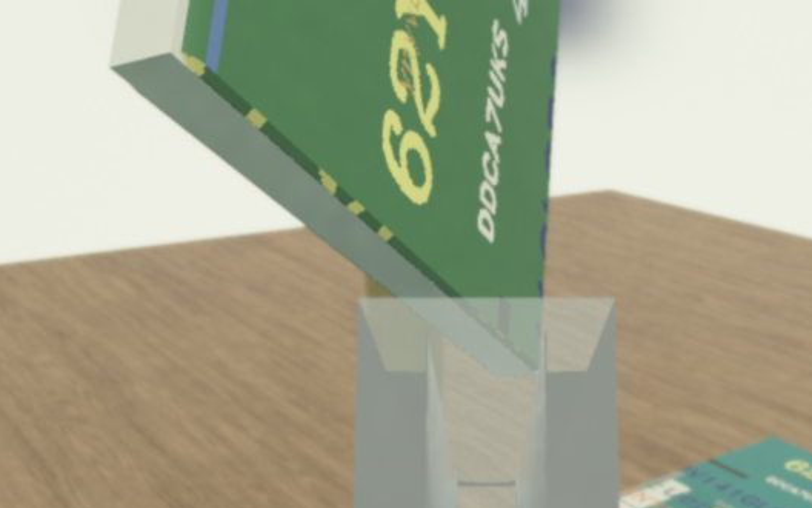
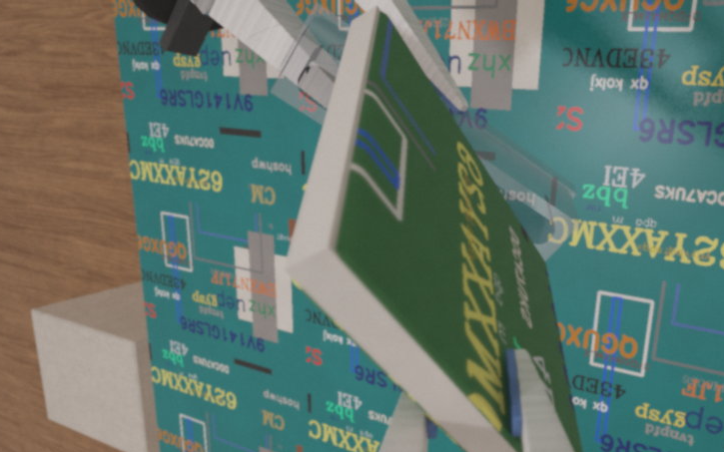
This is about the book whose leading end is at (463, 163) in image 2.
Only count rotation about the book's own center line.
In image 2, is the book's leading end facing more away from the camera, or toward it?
Away

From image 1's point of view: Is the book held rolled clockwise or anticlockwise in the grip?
Clockwise

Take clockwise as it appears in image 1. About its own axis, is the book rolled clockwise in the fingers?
Yes
